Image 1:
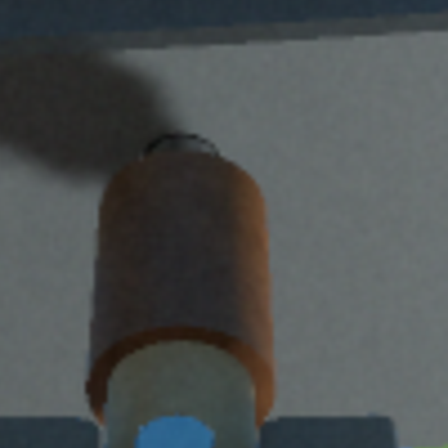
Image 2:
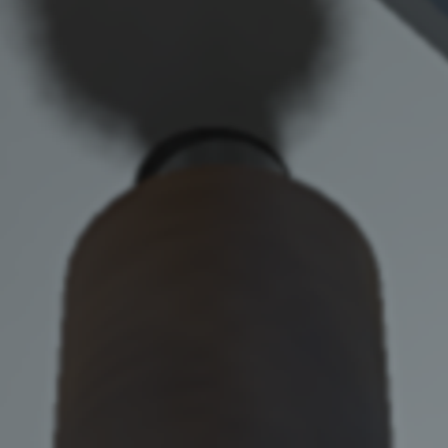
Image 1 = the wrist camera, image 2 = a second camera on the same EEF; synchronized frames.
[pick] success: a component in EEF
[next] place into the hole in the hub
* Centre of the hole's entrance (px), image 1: (179, 166)
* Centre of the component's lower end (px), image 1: (183, 164)
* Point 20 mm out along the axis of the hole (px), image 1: (179, 351)
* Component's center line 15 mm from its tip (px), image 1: (181, 298)
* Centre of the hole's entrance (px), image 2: (212, 192)
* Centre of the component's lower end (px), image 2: (222, 194)
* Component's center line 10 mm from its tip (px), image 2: (222, 366)
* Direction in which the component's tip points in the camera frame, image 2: [0.01, -0.42, 0.91]
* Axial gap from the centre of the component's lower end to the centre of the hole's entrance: 0 mm
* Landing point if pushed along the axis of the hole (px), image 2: (222, 192)
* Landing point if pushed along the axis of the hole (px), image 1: (183, 163)
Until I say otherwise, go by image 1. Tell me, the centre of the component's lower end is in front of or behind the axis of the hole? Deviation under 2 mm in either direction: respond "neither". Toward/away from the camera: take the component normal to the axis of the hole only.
neither
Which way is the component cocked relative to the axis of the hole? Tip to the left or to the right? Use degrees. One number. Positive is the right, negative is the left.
0
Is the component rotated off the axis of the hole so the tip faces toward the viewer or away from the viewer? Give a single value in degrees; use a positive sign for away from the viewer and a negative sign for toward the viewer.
0
